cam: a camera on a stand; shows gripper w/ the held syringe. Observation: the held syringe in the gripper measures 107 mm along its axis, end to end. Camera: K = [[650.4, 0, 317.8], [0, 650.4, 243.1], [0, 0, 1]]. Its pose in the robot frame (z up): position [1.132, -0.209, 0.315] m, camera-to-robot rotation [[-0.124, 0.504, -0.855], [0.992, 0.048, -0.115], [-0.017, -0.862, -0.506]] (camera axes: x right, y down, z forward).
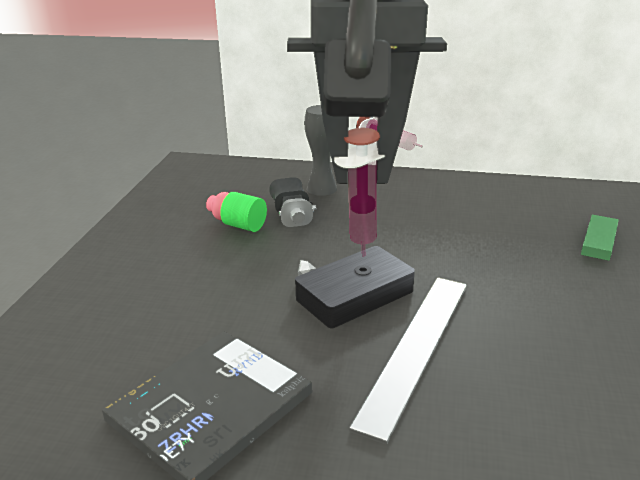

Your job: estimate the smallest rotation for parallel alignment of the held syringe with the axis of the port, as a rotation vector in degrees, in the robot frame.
[-2, -5, 0]
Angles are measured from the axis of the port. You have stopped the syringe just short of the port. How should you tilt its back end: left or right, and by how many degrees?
Right, 2°
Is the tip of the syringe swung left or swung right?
It's swung right.
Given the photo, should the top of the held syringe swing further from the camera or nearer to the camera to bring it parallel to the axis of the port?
Further
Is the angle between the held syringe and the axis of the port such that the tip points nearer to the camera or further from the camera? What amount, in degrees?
5 degrees further
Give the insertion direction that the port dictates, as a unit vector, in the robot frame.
[0.00, 0.00, -1.00]
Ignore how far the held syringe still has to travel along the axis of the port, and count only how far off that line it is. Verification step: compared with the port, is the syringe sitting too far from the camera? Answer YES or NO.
NO
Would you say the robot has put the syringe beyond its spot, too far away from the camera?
No
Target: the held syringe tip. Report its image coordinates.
(363, 255)
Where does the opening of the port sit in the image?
(363, 269)
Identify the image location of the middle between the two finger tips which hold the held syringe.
(361, 180)
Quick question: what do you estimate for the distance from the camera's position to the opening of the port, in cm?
54.3 cm
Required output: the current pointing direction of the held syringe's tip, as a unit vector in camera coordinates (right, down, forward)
[0.05, 0.82, 0.58]
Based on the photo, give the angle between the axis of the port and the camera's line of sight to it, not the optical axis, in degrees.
57
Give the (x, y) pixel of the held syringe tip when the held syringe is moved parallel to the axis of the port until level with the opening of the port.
(363, 272)
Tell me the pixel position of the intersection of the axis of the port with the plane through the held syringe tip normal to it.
(363, 252)
